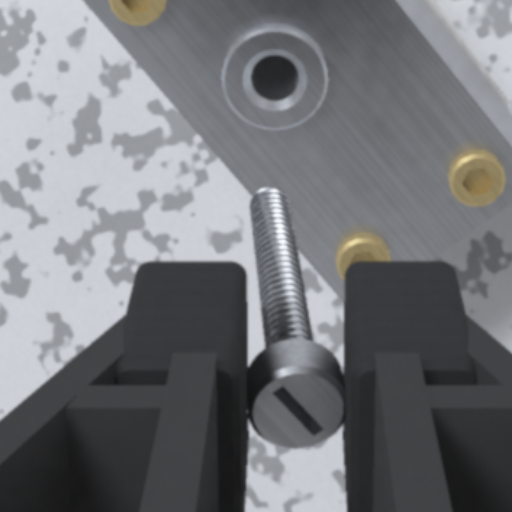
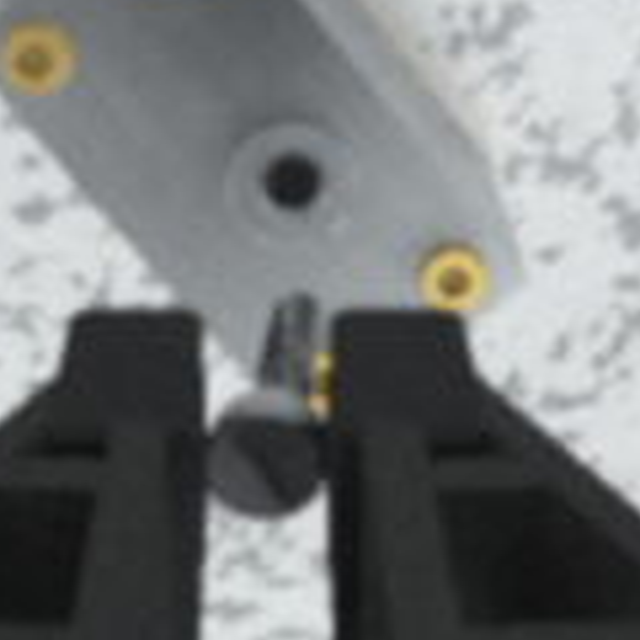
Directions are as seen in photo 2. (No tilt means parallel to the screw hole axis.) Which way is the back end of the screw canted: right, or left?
It's canted left.

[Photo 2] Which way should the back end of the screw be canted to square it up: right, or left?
It should be canted right.

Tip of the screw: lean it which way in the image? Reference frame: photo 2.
Left

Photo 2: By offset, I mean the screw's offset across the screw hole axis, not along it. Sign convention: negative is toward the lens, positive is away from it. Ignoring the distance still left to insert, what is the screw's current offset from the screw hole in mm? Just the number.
-1.9

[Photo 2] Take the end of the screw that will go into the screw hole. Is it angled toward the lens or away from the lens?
Away from the lens
